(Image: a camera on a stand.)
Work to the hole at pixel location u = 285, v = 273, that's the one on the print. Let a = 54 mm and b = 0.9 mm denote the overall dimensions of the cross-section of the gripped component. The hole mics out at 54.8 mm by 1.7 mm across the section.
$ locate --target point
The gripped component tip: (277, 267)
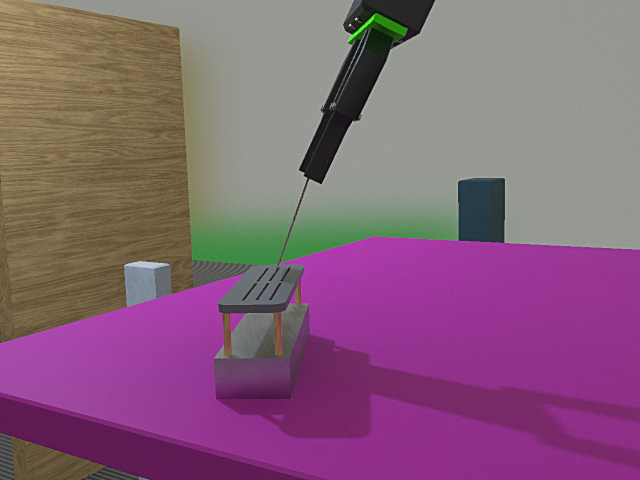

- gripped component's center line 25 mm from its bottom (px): (287, 237)
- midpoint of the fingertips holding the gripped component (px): (309, 176)
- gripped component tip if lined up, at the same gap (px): (285, 267)
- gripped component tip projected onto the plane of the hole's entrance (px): (277, 273)
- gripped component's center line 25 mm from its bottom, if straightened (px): (276, 235)
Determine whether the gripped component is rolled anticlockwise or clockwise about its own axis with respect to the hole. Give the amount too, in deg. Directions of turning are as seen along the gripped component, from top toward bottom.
2.9° anticlockwise
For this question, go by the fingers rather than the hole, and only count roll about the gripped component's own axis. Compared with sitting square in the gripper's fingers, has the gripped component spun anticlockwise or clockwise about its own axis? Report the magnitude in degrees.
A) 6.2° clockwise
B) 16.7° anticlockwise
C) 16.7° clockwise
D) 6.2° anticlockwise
A
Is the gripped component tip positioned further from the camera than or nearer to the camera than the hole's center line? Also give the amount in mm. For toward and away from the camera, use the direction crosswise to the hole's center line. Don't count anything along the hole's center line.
Can't tell exactly from this view: somewhere between 13.0 mm nearer and 4.0 mm further. I'd look again from closer, or from another side.
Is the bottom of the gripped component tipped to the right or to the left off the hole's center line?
left
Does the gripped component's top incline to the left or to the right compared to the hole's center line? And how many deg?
21.2° right
